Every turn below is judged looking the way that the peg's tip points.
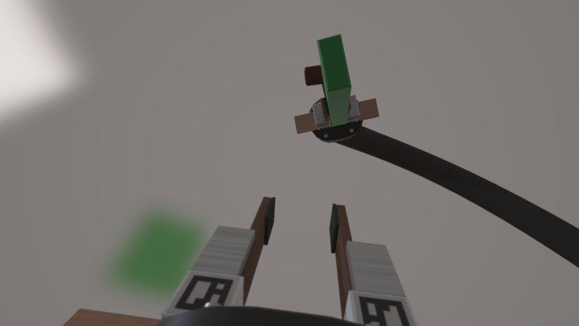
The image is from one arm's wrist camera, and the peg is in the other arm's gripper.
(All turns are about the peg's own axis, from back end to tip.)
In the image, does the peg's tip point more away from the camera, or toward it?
toward
